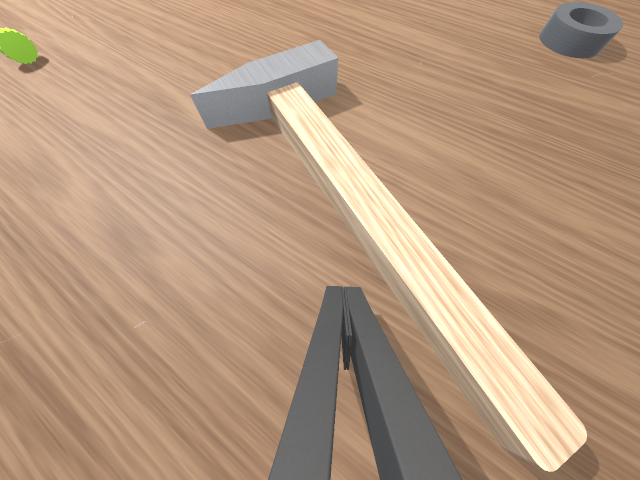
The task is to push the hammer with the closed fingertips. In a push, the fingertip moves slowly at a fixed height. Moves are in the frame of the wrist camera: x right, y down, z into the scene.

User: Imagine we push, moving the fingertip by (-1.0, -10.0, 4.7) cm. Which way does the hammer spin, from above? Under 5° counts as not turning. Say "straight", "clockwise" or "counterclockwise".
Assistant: counterclockwise
